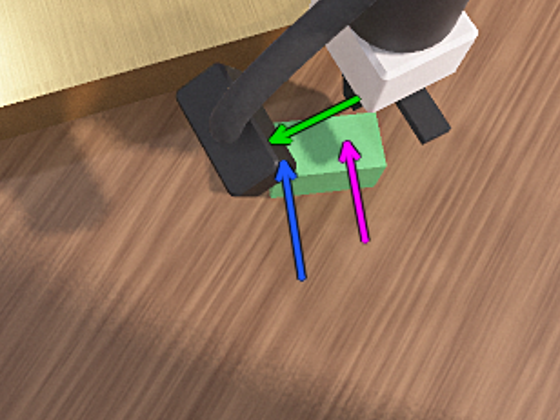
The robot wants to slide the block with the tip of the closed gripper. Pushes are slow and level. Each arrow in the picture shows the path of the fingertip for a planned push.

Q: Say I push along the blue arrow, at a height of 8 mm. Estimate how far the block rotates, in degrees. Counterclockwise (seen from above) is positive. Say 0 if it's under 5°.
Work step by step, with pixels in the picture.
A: The push goes from [301, 277] to [283, 163].
In the picture, it goes mostly up.
The center of mass is at [322, 155]. Projected to the push's height, it's at [320, 161].
The push's line passes left of the center of mass.
Pushing up, left of the center of mass, turns it clockwise.
Answer: -44
